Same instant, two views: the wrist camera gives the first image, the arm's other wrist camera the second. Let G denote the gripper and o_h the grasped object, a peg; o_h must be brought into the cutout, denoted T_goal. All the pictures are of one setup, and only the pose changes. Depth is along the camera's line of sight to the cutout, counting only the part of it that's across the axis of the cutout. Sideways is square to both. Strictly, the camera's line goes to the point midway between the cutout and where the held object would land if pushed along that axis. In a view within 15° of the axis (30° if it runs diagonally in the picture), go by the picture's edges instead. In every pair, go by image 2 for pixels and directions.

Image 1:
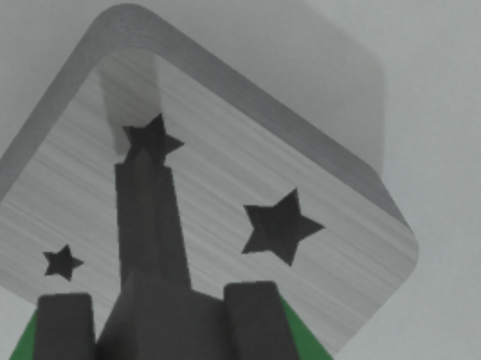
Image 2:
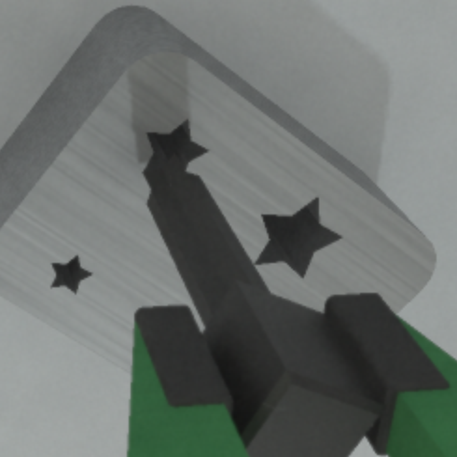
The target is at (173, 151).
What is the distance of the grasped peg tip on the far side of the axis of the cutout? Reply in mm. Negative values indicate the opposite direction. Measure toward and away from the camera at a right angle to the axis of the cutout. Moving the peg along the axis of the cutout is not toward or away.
+2

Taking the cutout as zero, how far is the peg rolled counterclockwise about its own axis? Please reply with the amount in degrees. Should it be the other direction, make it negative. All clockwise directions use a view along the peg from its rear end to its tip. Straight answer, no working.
+12

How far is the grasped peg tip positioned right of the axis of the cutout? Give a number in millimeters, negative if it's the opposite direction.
-3

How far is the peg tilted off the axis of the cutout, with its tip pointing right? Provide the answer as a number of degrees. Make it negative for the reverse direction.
0
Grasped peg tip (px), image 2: (168, 182)

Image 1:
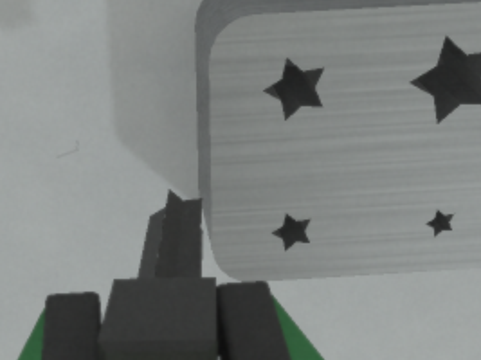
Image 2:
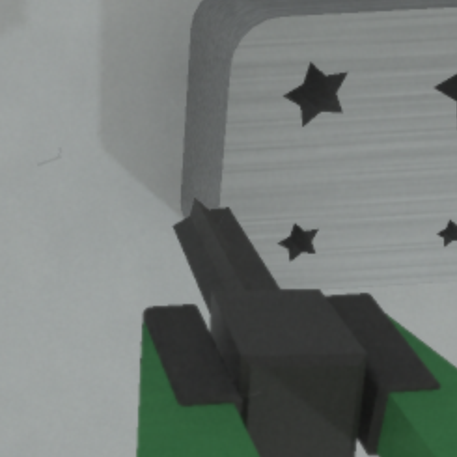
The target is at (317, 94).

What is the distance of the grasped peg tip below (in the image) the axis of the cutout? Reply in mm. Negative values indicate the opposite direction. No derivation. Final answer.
+19

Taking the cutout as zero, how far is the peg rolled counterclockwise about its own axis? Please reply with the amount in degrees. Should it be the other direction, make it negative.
0

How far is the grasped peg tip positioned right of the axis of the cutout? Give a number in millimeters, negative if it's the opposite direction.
-24

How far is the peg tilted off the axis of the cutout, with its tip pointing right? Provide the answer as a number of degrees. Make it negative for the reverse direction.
+6
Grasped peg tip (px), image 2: (203, 225)
